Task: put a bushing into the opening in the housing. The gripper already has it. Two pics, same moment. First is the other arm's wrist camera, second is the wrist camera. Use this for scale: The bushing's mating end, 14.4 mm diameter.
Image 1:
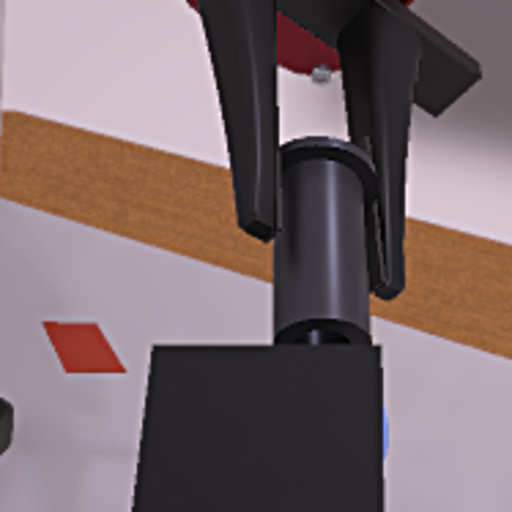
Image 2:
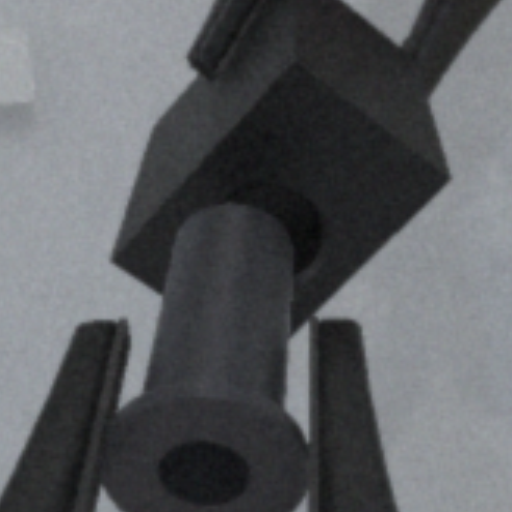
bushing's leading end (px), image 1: (322, 347)
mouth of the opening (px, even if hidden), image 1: (278, 422)
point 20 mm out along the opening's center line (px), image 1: (283, 300)
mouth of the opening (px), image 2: (267, 239)
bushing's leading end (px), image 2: (233, 252)
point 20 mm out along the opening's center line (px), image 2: (261, 330)
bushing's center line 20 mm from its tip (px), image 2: (217, 371)
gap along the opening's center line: 11 mm
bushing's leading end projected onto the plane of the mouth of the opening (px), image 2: (239, 207)
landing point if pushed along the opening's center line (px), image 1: (320, 417)

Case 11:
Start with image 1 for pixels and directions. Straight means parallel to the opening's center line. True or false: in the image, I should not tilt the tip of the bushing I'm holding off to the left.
False

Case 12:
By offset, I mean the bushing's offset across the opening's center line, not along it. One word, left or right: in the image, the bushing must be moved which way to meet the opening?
left

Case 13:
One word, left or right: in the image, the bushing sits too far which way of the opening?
right

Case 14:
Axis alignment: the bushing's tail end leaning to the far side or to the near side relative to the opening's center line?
far side

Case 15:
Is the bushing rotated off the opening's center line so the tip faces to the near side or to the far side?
near side

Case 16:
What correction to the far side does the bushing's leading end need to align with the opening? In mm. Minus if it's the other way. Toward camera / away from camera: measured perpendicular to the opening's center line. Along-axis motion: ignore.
2

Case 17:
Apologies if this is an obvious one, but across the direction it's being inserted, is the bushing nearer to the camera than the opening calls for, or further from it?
nearer

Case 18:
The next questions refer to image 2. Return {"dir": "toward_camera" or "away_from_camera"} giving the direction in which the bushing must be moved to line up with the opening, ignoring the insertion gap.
{"dir": "away_from_camera"}

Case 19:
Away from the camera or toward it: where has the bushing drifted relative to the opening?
Toward it
